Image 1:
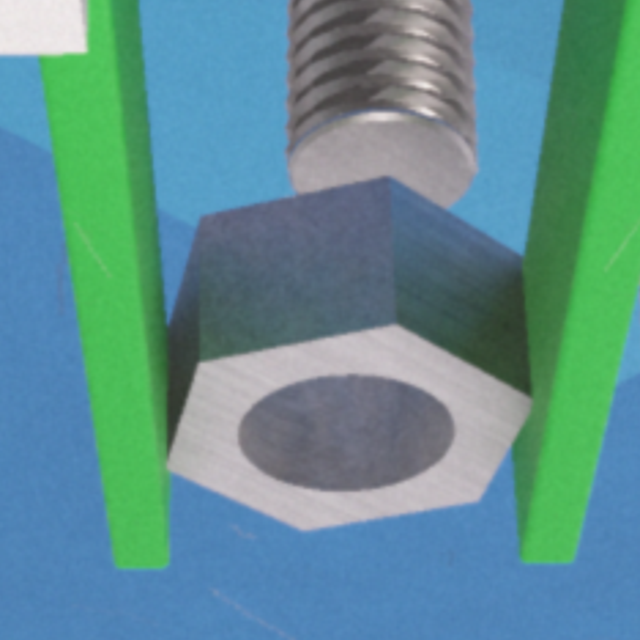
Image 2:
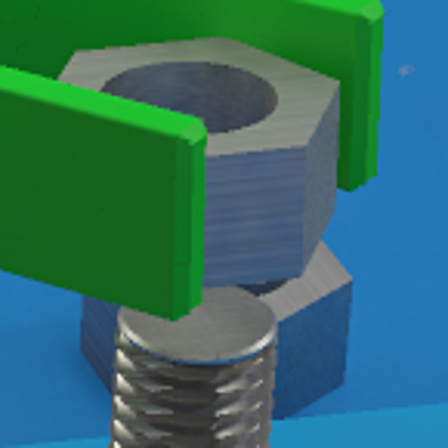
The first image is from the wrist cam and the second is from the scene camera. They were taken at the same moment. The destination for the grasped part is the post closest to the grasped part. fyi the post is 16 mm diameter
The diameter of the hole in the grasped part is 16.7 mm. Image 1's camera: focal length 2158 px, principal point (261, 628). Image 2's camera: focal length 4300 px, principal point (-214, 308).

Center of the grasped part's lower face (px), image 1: (341, 290)
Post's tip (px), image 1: (381, 175)
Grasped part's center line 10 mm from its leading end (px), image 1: (345, 396)
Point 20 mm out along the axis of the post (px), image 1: (384, 388)
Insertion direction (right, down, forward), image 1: [0.01, -0.91, 0.41]
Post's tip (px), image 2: (197, 316)
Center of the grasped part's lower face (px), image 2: (185, 228)
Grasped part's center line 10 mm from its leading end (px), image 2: (187, 132)
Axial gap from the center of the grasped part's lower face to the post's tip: 11 mm
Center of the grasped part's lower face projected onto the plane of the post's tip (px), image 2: (178, 329)
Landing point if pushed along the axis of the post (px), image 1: (341, 174)

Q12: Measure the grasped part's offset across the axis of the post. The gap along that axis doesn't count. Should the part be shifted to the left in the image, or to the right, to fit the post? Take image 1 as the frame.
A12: It should be shifted to the right.

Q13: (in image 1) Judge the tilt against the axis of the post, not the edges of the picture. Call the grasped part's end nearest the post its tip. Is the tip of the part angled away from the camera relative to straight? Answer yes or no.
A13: yes

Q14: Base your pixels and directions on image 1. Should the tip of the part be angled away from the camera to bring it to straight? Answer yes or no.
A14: no

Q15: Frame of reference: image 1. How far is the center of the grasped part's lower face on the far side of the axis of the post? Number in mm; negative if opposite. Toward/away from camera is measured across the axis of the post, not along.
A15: 0

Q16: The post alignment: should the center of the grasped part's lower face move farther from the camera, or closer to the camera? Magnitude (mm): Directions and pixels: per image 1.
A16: 0 mm

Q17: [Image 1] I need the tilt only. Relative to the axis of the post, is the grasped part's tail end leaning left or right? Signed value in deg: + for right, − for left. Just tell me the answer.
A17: 1

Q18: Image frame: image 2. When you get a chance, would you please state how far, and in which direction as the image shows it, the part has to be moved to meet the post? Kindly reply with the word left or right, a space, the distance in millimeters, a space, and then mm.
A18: right 2 mm
